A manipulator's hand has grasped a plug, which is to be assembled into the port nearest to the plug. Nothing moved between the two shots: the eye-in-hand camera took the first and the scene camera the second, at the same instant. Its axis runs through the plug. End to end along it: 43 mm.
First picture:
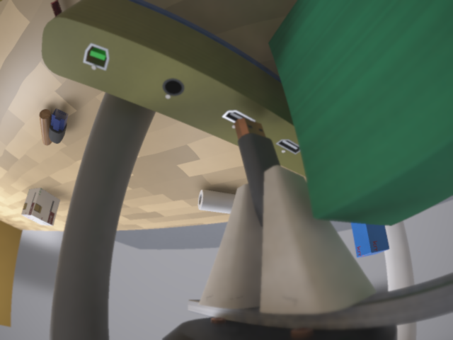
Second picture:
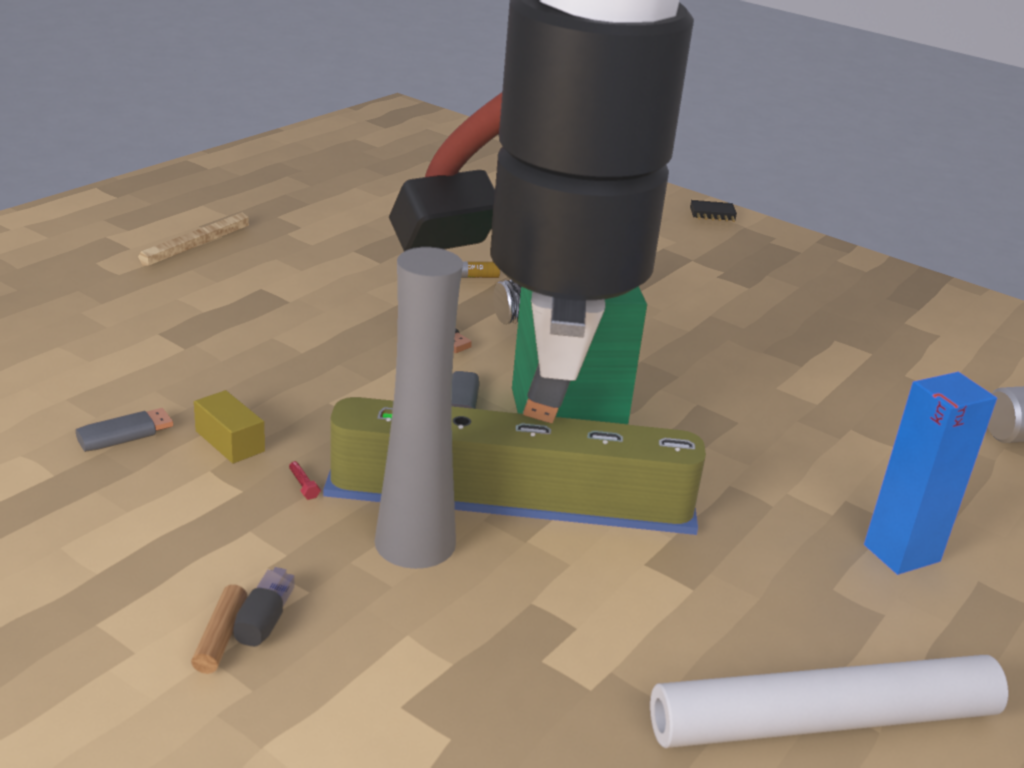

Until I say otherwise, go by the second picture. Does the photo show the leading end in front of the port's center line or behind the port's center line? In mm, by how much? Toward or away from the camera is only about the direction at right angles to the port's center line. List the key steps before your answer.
The second picture: leading end at (537, 416), port at (533, 428)
The first picture: leading end at (249, 123), port at (241, 119)
Let g be the gap along the axis, d the offset away from the second picture's camera, and s the offset to the right in the second picture
s ≈ 1.4 mm
In the second picture it looks 5.5 mm out along the axis: 0.84 g + 0.55 d = 5.5
In the first picture it looks 1.8 mm out along the axis: 0.71 g - 0.53 d + 0.46 s = 1.8
Solving: g = 4.2 mm, d = 3.5 mm
Answer: 3.5 mm behind
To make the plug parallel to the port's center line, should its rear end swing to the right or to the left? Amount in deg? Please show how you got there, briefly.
Leading end at (537, 416)
20 mm back along its center line: (551, 380)
If it were straight, that would be at (542, 379)
The difference has a component of 9.3 px to the right
At about 2.22 px/mm, that's 9.3 / 2.22 = 4.2 mm
Its rear end leans asin(4.2 / 20) = 12° that way, so its leading end points to the left
Answer: 12° left
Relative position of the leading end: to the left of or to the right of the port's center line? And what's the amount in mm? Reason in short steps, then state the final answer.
Leading end at (537, 416), port at (533, 428)
Gap along the axis ≈ 4.3 mm
Pushed straight in, it lands at (536, 424)
Its miss has a component of 3.1 px to the right
Scale that way ≈ 2.17 px/mm
Offset = 3.1 / 2.17 = 1.4 mm
Answer: 1.4 mm right
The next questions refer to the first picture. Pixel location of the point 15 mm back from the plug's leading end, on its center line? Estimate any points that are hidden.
(258, 153)
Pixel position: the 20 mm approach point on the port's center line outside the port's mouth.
(243, 156)
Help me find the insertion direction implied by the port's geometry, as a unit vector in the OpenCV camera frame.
[0.00, -0.86, 0.52]
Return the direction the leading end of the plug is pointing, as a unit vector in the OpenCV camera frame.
[-0.19, -0.88, 0.43]
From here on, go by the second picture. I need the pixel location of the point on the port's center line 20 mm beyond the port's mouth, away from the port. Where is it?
(537, 391)
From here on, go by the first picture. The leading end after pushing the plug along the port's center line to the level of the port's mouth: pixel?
(248, 116)
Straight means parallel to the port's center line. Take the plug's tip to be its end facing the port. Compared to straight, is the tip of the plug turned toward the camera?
Yes
